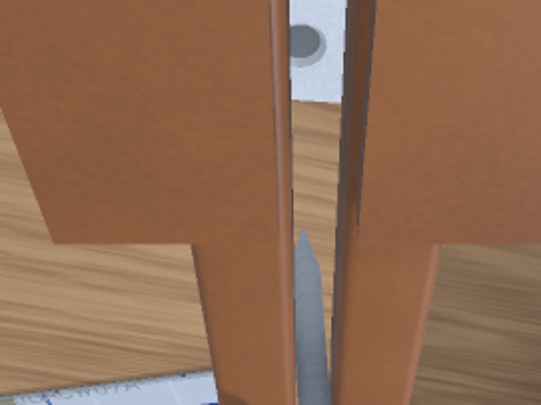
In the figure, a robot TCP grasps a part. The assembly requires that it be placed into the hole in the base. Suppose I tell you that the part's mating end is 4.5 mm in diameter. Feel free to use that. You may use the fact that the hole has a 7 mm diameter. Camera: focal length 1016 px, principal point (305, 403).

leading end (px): (302, 230)
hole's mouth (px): (300, 45)
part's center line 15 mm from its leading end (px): (308, 319)
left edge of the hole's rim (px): (280, 46)
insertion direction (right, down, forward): [-0.03, -0.84, 0.55]
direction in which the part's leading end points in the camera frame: [-0.06, -0.93, 0.37]
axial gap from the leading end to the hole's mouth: 42.1 mm
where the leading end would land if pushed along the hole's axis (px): (296, 51)
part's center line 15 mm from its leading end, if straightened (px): (305, 308)

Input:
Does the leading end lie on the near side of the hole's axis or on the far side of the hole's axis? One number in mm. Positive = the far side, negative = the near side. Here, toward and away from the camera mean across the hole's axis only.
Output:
1.1

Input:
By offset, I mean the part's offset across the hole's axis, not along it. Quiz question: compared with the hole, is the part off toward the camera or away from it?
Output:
Away from it

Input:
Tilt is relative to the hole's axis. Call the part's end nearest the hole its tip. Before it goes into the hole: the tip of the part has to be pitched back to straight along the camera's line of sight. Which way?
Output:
Away from the lens

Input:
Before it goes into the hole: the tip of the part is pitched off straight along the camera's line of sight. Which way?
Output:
Toward the lens
